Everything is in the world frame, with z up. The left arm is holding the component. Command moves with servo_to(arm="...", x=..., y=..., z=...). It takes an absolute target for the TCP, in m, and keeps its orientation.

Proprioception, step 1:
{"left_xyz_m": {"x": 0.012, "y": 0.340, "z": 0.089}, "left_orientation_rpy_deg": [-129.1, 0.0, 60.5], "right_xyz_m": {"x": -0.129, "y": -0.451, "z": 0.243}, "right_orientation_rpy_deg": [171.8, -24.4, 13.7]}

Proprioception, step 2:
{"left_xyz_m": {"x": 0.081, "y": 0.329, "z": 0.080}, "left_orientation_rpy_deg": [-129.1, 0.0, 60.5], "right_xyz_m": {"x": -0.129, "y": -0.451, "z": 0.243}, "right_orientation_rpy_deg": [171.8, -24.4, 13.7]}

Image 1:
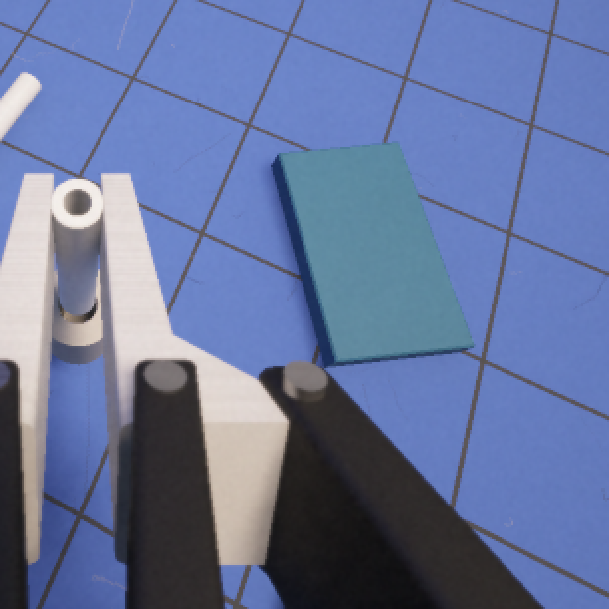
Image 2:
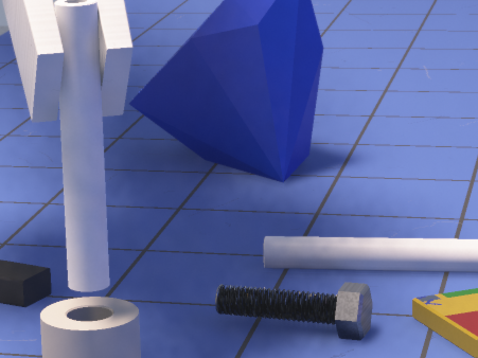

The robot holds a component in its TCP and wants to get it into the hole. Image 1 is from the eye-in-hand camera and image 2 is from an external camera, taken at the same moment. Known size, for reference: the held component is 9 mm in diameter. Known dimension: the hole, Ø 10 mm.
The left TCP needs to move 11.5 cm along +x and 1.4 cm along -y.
servo_to(arm="left", x=0.196, y=0.315, z=0.080)
